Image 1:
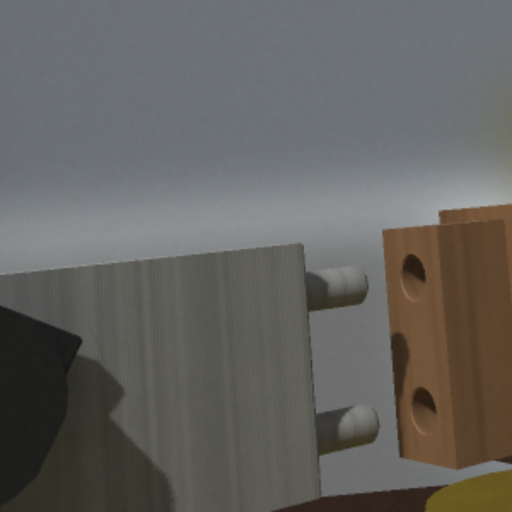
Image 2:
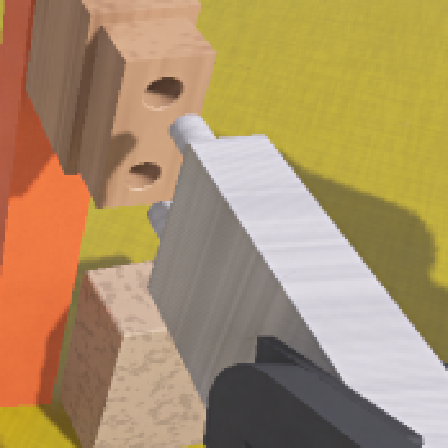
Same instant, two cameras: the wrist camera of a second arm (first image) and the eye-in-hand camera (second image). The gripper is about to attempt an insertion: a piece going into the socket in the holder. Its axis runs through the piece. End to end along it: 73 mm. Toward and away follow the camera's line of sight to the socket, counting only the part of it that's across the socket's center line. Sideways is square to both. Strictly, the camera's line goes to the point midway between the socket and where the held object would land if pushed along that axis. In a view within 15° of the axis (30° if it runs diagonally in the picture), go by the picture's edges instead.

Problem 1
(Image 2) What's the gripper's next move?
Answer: It's lined up and straight, so slide it straight in.
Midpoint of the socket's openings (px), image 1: (417, 344)
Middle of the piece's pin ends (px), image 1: (366, 353)
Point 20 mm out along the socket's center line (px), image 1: (286, 366)
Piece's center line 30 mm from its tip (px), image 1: (143, 393)
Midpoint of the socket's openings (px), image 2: (152, 136)
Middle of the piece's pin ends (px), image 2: (172, 168)
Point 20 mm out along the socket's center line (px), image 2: (203, 220)
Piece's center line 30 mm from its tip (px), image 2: (262, 319)
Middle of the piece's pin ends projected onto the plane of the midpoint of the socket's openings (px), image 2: (152, 136)
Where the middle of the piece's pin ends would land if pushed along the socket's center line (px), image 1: (417, 344)
